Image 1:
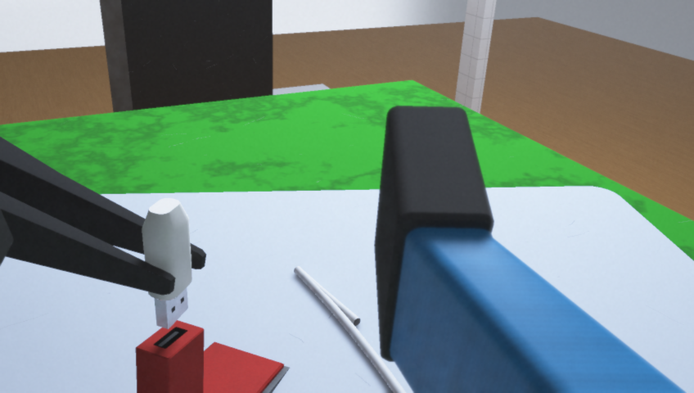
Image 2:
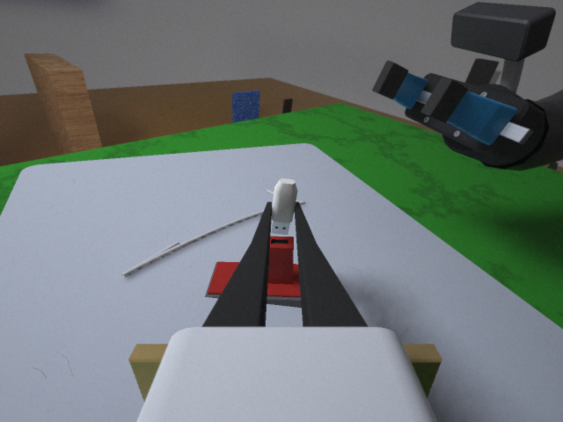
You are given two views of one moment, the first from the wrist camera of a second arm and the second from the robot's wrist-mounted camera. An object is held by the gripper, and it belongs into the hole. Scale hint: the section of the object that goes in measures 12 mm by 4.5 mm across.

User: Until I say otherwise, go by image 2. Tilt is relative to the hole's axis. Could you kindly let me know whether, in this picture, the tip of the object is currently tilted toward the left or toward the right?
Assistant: The tip is tilted toward the left.
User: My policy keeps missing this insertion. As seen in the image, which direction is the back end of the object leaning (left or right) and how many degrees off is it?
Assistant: Right, 8 degrees
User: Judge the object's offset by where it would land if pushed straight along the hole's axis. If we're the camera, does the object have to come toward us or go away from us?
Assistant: toward us
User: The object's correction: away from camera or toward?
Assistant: Toward the camera.
